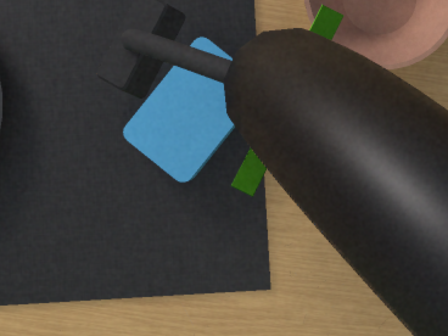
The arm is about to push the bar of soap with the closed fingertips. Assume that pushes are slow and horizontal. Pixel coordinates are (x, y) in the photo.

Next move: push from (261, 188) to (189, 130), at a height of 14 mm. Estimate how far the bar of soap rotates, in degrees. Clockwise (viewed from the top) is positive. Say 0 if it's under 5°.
15
